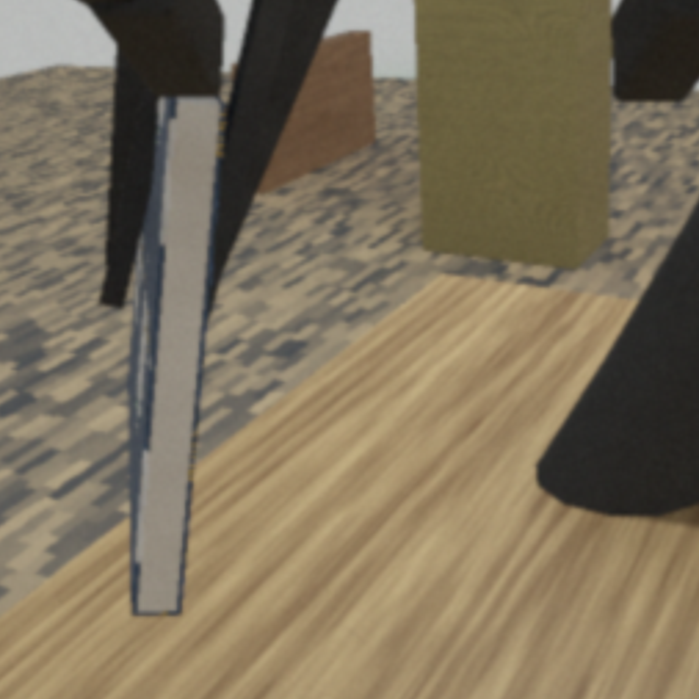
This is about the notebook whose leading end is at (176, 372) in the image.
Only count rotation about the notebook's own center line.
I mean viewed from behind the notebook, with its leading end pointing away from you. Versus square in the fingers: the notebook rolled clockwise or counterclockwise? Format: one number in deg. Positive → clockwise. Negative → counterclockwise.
8
